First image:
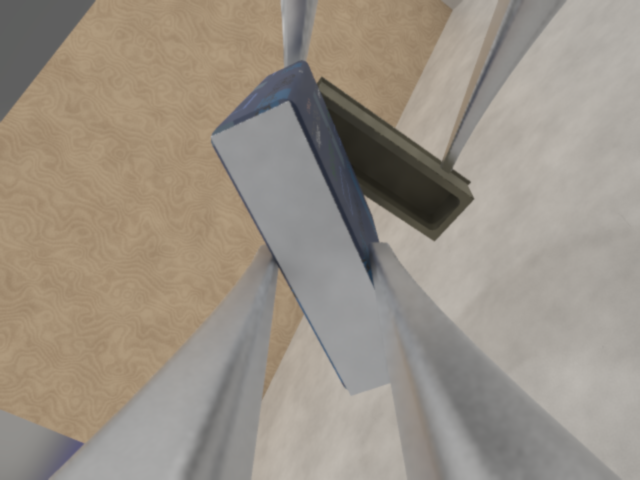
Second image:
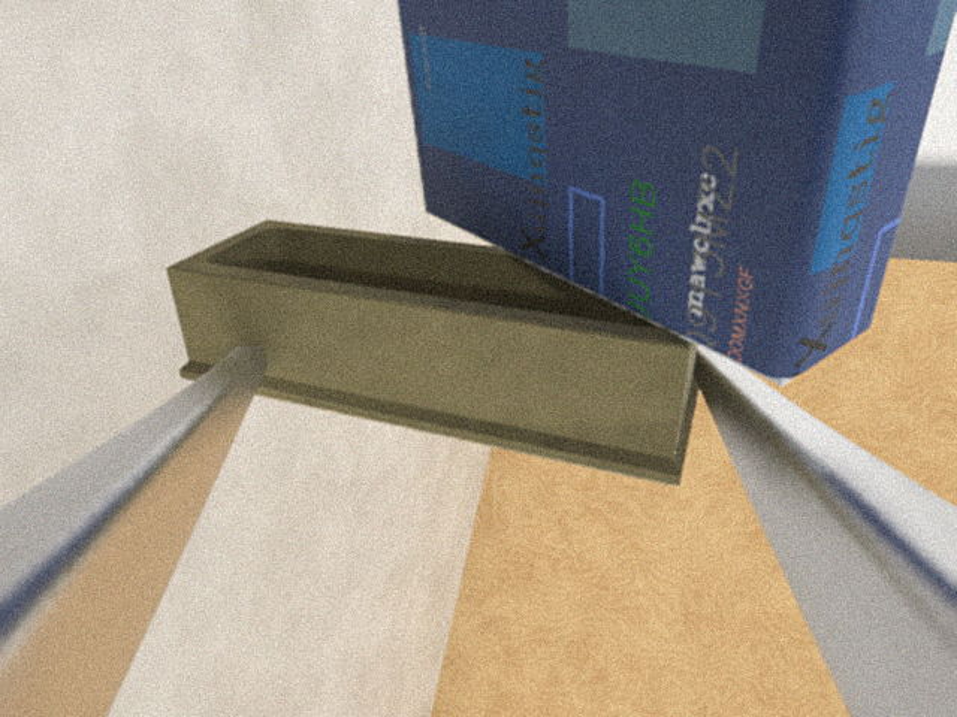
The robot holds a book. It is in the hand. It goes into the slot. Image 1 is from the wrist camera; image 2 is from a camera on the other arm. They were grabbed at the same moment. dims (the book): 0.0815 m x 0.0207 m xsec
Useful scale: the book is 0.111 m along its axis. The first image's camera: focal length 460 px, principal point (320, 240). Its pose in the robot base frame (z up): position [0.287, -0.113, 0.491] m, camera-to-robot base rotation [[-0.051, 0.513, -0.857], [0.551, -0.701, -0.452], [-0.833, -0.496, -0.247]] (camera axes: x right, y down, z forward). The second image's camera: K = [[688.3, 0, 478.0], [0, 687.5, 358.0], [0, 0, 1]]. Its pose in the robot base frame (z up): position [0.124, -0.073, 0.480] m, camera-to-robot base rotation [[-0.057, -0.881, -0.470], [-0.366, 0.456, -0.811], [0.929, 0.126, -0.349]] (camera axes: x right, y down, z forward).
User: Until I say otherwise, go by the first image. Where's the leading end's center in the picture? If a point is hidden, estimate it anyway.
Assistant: (321, 153)

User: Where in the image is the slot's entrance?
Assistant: (380, 171)

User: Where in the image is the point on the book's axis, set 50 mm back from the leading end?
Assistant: (322, 188)

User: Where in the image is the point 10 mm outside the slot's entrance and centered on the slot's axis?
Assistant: (381, 179)

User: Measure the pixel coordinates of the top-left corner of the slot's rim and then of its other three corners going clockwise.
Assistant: (320, 102), (463, 201), (433, 232), (295, 141)

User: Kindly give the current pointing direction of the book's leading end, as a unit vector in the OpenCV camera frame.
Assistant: [0.00, -0.43, 0.90]

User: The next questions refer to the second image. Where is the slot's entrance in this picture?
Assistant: (431, 268)

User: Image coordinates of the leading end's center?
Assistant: (602, 259)

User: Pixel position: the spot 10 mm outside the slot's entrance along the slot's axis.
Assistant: (428, 212)

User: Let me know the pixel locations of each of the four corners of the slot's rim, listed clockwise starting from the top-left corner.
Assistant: (198, 261), (270, 226), (683, 276), (665, 330)

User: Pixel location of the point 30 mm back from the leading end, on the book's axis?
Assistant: (605, 69)

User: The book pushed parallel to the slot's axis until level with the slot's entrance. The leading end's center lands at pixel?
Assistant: (601, 272)

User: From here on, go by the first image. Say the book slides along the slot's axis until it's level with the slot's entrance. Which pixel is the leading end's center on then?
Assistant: (322, 151)

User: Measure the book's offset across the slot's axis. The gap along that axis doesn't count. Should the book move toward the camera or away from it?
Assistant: away

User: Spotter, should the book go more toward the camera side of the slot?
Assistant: No

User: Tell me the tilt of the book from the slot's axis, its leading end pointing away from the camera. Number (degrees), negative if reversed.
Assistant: 4

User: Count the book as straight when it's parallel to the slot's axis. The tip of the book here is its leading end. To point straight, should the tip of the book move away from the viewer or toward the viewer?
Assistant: toward

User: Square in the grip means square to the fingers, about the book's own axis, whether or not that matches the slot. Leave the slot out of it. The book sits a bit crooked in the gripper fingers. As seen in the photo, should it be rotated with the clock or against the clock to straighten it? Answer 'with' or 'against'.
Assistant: with

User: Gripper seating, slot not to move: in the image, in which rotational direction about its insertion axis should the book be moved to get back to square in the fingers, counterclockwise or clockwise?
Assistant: Clockwise

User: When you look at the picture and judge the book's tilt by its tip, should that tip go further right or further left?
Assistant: The tip should go further right.

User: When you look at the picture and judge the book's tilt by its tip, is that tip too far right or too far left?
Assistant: The tip is too far left.

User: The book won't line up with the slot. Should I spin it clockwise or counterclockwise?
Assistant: Spin it 33° counterclockwise.
